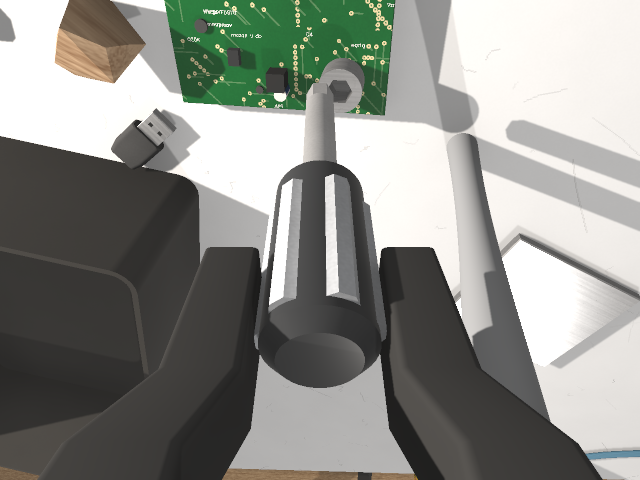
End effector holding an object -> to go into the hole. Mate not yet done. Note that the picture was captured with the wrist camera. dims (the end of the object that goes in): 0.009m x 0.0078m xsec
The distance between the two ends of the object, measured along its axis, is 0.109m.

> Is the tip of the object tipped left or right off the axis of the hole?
Left
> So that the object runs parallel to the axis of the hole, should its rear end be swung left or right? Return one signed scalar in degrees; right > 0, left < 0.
-8
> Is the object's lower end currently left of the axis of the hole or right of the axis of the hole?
Left
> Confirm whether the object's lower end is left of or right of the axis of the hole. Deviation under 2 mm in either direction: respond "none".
Left
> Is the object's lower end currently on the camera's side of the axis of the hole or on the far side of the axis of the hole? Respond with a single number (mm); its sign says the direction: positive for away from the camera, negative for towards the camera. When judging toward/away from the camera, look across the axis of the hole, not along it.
-2
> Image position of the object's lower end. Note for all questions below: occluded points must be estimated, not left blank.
(319, 93)
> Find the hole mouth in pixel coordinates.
(339, 91)
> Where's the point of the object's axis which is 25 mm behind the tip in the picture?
(319, 127)
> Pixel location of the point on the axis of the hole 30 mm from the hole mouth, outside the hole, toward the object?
(327, 128)
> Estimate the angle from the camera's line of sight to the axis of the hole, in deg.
23°
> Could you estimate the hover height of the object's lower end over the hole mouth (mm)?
12 mm
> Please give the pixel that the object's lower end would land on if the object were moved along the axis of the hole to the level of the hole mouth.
(325, 80)
